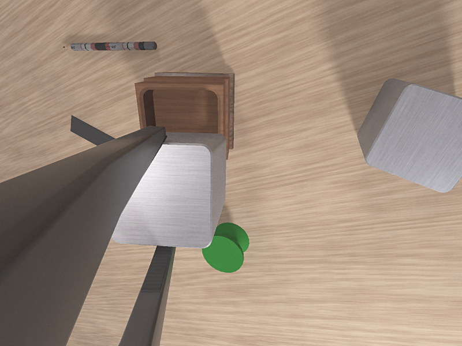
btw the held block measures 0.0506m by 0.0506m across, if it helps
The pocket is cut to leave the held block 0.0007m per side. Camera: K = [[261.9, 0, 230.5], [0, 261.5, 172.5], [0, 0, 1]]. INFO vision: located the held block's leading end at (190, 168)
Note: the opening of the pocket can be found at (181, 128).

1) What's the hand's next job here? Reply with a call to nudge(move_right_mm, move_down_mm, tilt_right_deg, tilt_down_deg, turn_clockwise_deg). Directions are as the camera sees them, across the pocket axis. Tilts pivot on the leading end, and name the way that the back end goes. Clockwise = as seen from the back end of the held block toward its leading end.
nudge(-7.2, -25.8, 3, 10, 0)
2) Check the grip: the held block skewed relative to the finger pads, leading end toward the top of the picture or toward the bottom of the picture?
down
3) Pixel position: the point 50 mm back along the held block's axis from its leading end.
(167, 188)
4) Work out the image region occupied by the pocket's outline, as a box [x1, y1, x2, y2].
[141, 89, 218, 162]
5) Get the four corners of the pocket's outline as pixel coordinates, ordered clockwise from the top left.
(141, 89), (217, 90), (218, 162), (149, 161)
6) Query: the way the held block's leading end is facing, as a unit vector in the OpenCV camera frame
[0.08, -0.22, 0.97]
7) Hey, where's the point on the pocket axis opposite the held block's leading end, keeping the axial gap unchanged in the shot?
(177, 132)
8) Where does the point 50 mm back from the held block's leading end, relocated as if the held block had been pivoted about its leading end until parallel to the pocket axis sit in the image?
(173, 204)
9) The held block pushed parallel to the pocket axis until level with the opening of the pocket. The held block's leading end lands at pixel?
(193, 161)
